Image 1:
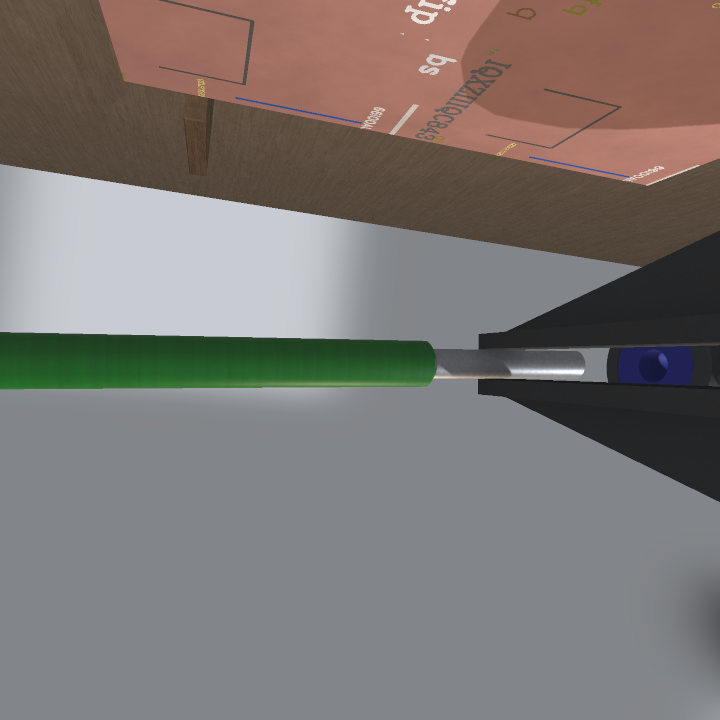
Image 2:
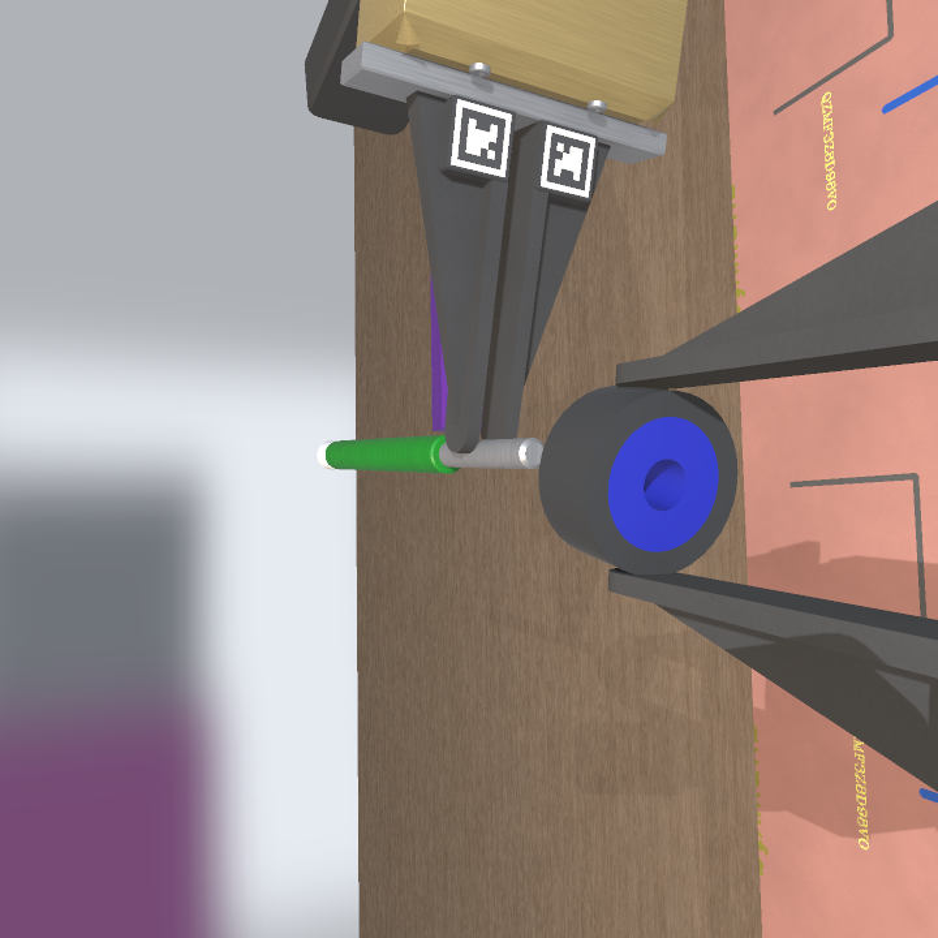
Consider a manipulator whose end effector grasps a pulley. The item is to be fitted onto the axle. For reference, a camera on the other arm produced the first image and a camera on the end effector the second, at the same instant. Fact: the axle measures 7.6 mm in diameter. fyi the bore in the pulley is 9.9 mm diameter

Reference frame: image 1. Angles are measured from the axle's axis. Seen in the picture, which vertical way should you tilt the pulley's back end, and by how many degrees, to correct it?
Up, 3°
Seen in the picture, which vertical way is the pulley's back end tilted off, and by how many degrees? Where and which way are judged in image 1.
Down, 3°
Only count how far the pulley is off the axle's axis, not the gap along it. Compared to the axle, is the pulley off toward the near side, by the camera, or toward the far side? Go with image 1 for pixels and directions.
Toward the far side, 4 mm.
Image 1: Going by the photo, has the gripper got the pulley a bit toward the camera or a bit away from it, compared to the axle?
A bit away from the camera, 4 mm.
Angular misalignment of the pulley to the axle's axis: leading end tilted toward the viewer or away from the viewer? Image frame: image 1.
Toward
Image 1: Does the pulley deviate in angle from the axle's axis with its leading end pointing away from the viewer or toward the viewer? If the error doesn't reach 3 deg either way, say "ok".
Toward
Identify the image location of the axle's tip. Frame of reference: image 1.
(578, 364)
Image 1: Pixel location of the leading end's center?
(652, 366)
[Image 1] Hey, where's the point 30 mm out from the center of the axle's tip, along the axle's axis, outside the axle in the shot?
(664, 365)
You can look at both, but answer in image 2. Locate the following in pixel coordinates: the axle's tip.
(534, 453)
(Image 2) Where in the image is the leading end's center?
(611, 471)
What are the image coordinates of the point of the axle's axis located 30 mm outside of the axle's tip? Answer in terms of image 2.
(613, 453)
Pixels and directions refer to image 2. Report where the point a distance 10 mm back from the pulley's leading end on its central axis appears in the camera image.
(640, 478)
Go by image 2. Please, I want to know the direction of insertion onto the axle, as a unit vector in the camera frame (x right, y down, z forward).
[-0.47, -0.01, 0.88]
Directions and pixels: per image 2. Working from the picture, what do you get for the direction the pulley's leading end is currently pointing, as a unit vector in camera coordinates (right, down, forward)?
[-0.42, -0.15, 0.90]
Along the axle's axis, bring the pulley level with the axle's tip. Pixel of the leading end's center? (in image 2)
(533, 469)
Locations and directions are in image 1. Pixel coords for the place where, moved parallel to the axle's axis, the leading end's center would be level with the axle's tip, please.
(570, 365)
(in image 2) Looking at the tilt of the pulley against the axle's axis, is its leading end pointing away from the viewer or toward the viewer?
Away
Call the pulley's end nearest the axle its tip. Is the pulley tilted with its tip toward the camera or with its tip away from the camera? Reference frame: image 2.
It's tilted 3° with its tip away from the camera.
